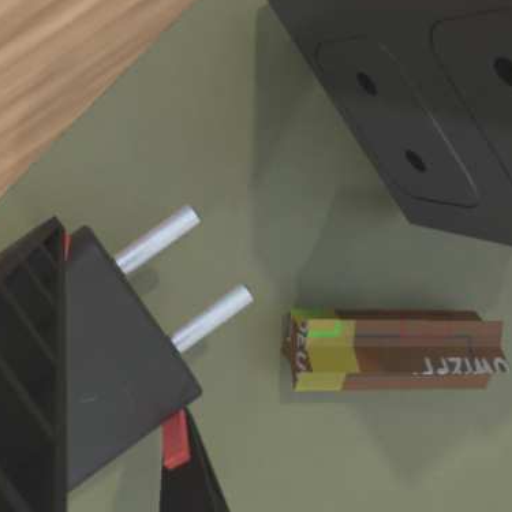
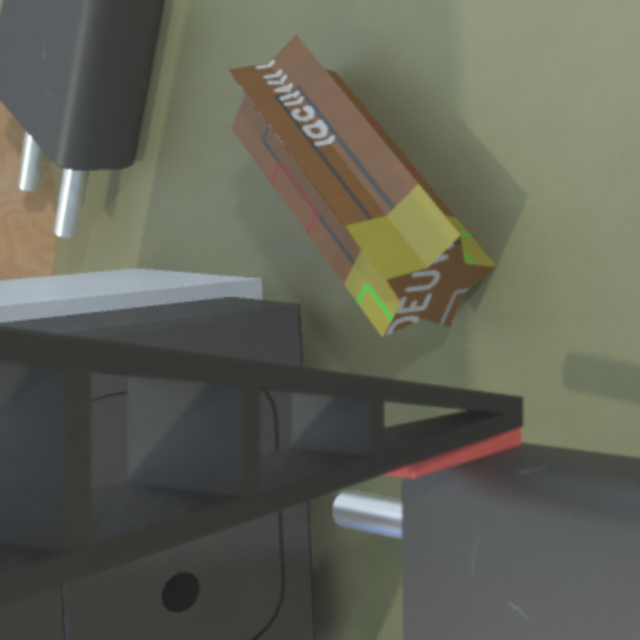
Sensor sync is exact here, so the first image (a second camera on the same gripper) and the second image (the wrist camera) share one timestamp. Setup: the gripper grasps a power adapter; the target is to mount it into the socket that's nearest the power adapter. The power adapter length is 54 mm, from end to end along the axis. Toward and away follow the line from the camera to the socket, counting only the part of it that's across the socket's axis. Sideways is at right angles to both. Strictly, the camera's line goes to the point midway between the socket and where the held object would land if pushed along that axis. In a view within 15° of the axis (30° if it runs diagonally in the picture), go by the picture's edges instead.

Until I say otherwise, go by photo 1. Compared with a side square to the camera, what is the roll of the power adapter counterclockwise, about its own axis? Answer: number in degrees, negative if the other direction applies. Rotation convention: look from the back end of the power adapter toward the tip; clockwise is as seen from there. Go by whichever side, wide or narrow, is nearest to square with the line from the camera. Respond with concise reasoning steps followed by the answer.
Across its tip, its midline runs from [190, 202] to [254, 298]
Square to the camera, that would run from [187, 201] to [259, 301]
So it's rolled about 21° clockwise
Answer: -21

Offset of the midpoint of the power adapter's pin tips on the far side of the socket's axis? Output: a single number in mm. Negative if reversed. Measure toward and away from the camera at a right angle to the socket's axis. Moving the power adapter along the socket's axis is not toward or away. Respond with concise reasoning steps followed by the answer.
Photo 1: tip at [222, 251], socket at [391, 122]
Photo 2: tip at [345, 587], socket at [177, 525]
Let g be the gap along the axis, d the offset away from photo 1's camera, and s the offset downward in photo 1
s ≈ 0.2 mm
In photo 1 it looks 39.7 mm out along the axis: 0.92 g + 0.4 d = 39.7
In photo 2 it looks 0.3 mm across the axis (down is positive): -0.75 d - 0.66 s = 0.3
Solving: g = 43.4 mm, d = -0.6 mm
Answer: -0.6

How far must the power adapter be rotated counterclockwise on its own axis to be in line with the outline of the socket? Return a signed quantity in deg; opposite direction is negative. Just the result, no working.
3

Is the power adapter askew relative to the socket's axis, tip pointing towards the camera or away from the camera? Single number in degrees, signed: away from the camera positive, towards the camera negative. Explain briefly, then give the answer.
If it were straight, the power adapter would be seen about 80° from end-on
It's seen about 86° from end-on
Its back end leans 86 - 80 = 6° away from the camera, so its tip points towards the camera
Answer: -6
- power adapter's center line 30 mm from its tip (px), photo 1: [94, 343]
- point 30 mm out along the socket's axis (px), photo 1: [276, 209]
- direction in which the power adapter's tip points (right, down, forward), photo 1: [0.82, -0.57, 0.08]
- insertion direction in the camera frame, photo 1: [0.81, -0.56, 0.18]
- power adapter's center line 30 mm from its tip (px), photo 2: [527, 632]
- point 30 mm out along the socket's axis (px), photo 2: [289, 565]
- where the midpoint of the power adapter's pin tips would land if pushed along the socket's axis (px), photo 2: [173, 526]
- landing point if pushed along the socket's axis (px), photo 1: [392, 122]

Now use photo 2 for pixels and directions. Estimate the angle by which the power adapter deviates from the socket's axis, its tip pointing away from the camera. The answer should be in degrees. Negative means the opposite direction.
-5
